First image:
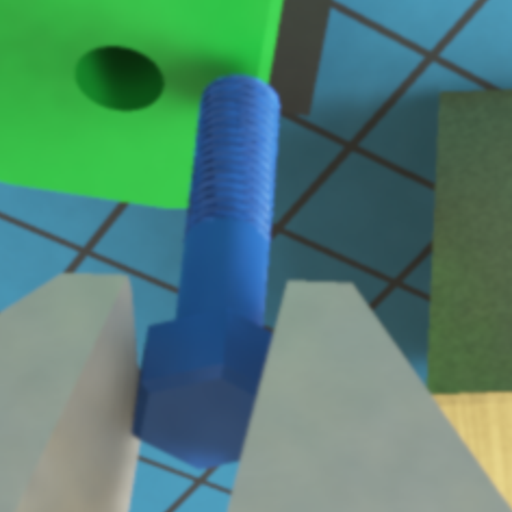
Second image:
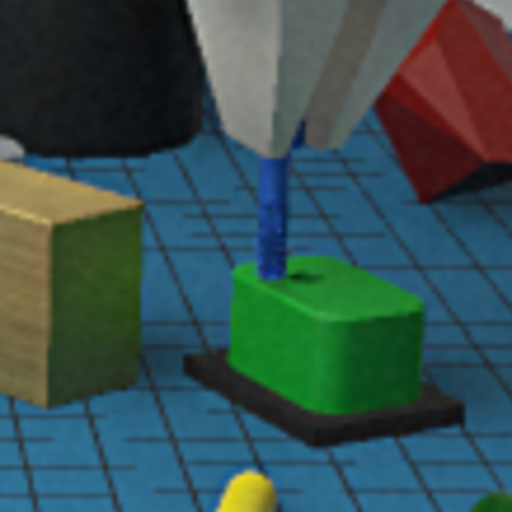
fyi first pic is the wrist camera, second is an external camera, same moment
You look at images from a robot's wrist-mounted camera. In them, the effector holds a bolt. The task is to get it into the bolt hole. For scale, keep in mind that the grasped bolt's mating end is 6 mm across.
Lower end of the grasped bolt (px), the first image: (240, 102)
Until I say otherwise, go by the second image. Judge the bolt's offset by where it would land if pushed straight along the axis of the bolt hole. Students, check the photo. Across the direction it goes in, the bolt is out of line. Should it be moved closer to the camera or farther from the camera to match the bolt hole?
Farther
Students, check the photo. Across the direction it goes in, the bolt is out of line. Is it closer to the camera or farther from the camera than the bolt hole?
Closer
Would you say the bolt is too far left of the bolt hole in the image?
Yes
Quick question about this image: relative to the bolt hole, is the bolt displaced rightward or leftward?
It's displaced leftward.
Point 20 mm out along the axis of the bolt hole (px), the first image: (75, 272)
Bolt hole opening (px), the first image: (119, 79)
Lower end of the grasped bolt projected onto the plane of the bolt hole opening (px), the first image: (242, 84)
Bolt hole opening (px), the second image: (306, 277)
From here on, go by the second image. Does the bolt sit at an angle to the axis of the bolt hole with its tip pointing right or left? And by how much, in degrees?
Right, 1 degree
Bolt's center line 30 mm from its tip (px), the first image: (211, 408)
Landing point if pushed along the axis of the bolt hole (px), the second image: (270, 285)
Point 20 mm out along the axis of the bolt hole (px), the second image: (311, 178)
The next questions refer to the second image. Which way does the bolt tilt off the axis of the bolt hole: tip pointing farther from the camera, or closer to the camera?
Farther
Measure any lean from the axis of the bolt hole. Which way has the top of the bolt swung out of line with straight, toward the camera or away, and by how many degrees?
Toward the camera, 3°
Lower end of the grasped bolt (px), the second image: (271, 274)
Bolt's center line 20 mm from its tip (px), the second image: (274, 175)
